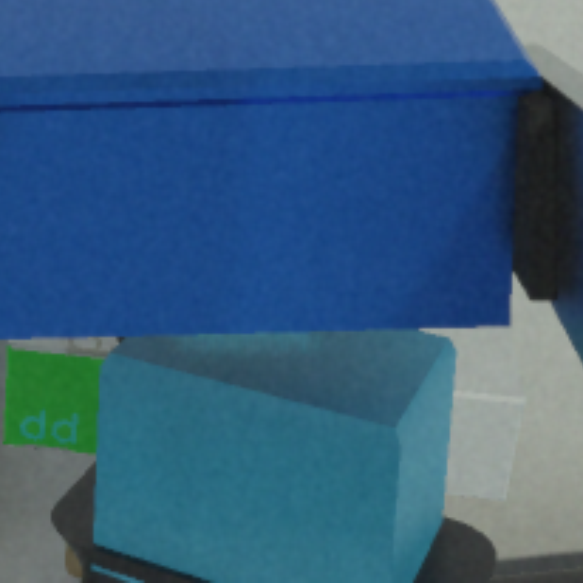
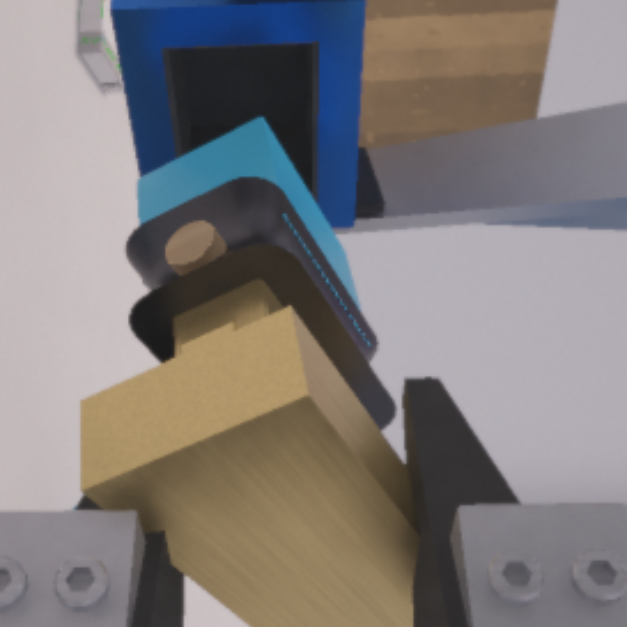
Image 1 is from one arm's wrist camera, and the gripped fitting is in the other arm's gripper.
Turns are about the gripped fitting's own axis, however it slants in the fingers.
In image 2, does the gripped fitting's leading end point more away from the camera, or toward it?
Away
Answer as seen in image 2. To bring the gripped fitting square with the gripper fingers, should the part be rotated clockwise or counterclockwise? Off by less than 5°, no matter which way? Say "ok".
Clockwise
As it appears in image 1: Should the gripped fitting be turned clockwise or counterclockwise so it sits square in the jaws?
Counterclockwise
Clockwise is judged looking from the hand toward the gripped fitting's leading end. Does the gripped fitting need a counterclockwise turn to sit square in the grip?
No
